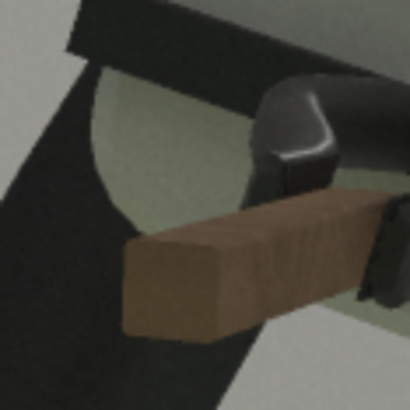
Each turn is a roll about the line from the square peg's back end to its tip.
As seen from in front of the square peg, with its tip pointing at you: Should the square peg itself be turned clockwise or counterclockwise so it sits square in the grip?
clockwise
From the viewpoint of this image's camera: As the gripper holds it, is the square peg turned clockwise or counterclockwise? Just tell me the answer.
counterclockwise
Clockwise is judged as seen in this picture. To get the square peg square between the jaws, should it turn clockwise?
yes
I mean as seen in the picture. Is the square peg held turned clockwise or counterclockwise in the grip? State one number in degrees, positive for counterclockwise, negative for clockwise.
15
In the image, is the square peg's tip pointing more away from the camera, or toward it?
toward
